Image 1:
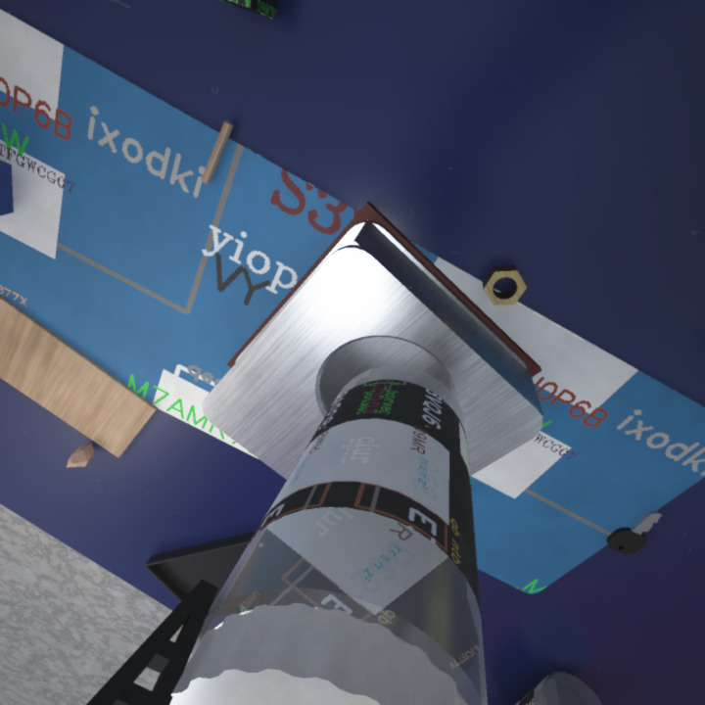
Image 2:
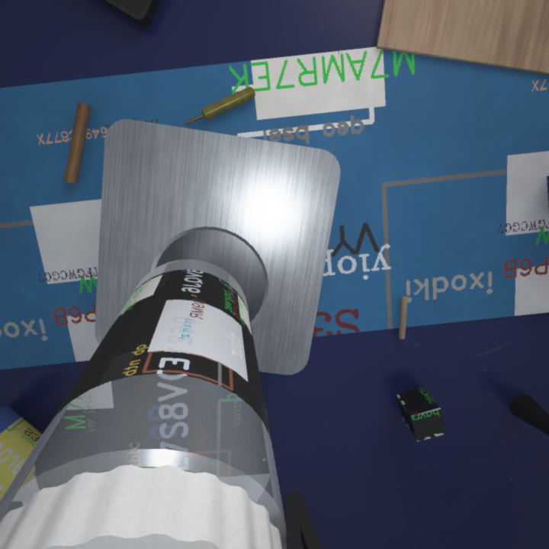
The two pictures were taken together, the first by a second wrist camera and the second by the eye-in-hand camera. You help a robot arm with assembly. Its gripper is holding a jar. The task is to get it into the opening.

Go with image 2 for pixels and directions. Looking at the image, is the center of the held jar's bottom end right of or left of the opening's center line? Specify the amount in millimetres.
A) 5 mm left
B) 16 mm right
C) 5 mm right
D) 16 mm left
A
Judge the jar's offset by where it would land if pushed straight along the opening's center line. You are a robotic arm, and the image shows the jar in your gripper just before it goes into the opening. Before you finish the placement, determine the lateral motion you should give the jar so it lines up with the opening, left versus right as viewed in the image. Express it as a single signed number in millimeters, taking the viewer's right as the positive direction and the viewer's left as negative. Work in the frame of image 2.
+5 mm
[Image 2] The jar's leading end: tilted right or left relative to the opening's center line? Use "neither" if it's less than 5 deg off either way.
left
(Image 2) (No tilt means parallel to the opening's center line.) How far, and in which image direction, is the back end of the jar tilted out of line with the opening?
8° to the right
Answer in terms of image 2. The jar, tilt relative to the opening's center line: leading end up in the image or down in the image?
up
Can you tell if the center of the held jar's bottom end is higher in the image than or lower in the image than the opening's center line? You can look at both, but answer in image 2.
lower
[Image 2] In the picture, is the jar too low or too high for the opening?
It's too low in the picture.
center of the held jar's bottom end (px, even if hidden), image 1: (397, 427)
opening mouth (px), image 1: (383, 398)
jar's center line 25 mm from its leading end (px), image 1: (390, 456)
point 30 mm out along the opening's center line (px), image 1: (376, 435)
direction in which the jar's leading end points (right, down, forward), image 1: [0.21, -0.30, 0.93]
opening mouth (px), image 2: (209, 286)
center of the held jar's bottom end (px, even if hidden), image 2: (190, 312)
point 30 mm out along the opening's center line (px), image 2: (199, 298)
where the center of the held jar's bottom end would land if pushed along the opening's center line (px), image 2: (200, 299)
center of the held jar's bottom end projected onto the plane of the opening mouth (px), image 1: (402, 393)
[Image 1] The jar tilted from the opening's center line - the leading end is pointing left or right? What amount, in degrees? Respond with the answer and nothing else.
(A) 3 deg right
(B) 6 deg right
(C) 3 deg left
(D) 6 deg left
A
